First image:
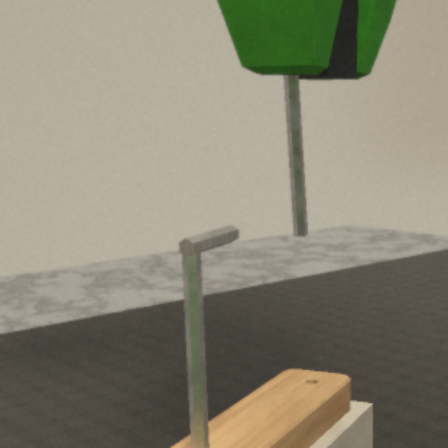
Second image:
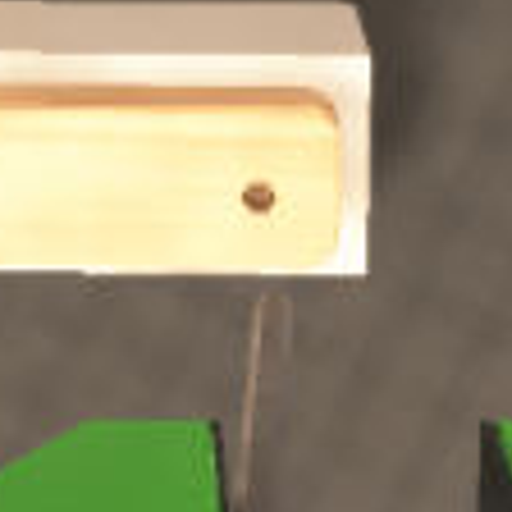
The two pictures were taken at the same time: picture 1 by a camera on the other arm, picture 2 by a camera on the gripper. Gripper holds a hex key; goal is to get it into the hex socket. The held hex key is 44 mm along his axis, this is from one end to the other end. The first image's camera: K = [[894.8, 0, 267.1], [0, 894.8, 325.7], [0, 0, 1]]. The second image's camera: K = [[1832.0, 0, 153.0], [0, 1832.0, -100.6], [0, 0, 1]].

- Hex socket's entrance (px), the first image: [310, 381]
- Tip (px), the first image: [301, 235]
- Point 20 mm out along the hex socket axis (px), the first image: [309, 294]
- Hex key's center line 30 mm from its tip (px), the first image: [292, 93]
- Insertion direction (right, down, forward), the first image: [0.02, 0.97, 0.25]
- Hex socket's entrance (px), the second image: [259, 198]
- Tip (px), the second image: [274, 306]
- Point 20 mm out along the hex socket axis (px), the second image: [264, 272]
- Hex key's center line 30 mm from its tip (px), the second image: [261, 471]
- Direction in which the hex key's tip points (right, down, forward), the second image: [0.09, -0.15, 0.98]
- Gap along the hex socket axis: 33 mm
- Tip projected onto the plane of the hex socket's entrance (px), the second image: [265, 178]
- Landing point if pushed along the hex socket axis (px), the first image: [303, 379]
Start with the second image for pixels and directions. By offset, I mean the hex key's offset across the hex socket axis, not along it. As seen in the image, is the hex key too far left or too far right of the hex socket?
Too far right
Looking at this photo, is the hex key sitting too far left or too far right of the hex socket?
It's sitting too far right.
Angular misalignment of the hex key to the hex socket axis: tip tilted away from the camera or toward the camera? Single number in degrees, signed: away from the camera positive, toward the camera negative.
+1.7
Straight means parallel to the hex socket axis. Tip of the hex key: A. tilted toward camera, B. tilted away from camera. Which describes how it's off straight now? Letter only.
B
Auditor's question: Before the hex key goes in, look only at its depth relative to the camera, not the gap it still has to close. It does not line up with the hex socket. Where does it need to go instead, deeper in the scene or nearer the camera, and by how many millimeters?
Deeper in the scene, 2 mm
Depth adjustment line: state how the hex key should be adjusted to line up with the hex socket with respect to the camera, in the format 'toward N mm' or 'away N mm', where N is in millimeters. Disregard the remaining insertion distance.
away 2 mm
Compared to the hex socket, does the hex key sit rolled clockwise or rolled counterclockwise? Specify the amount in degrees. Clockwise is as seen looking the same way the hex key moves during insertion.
Can't tell exactly from this view: probably between 24.0 deg clockwise and 10.0 deg counterclockwise. A closer look or another angle would help.
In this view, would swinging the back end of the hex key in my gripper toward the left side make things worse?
Yes
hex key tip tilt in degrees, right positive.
3.1
